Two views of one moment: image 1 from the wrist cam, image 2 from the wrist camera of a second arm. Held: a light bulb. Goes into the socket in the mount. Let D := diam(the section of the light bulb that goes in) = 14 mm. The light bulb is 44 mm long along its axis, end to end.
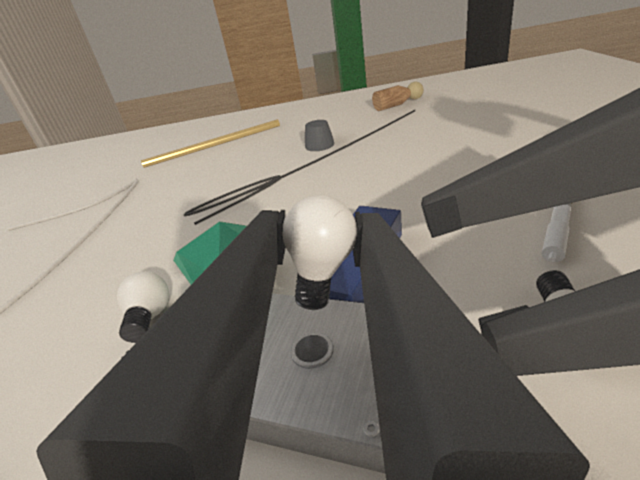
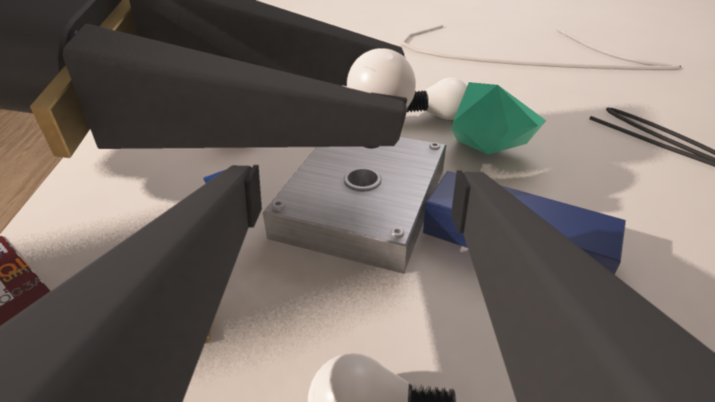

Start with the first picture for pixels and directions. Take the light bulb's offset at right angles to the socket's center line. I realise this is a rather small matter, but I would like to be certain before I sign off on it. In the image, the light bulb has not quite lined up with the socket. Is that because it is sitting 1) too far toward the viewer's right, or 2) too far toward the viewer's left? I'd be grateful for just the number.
1

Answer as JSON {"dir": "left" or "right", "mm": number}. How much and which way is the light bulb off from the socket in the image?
{"dir": "right", "mm": 4}

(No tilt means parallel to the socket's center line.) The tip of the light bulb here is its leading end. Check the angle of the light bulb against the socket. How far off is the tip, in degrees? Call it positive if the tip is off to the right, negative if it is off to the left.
-16.3°

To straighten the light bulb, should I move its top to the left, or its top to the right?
Top to the left

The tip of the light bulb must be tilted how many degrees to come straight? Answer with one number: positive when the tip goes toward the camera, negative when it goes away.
-6.3°

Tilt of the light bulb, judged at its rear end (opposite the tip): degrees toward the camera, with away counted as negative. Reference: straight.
-6.3°

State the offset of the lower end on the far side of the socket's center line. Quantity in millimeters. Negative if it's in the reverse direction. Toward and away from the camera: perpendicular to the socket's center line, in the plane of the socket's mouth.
+2

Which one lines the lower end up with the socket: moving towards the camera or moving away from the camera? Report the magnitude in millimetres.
2 mm towards
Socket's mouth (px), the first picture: [311, 348]
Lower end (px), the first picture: [311, 300]
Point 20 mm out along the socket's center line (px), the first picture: [303, 315]
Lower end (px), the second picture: [369, 138]
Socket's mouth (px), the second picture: [362, 177]
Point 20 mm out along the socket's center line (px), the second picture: [362, 142]
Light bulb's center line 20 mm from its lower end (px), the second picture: [376, 104]
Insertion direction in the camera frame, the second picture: [0.01, 0.79, 0.62]
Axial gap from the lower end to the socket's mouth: 25 mm
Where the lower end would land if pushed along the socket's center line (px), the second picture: [368, 182]
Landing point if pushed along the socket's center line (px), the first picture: [320, 341]

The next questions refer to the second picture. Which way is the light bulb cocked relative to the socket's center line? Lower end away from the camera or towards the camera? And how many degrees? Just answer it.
15.2° away
